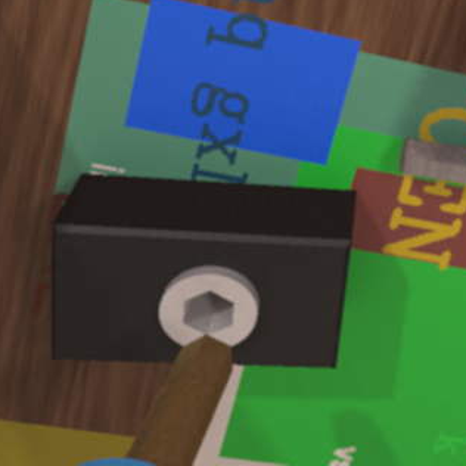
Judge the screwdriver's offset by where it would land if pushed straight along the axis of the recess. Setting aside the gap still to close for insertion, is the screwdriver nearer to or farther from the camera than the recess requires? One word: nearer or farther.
nearer
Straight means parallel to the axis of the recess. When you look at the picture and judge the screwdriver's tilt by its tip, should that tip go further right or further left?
The tip should go further left.
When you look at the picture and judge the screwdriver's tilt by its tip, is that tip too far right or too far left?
The tip is too far right.
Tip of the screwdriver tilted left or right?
Right
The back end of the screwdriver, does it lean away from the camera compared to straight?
No
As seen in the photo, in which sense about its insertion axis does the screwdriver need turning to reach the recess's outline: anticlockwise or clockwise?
clockwise
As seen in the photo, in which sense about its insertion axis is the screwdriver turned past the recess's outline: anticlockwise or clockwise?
anticlockwise
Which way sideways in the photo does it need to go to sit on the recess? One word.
left
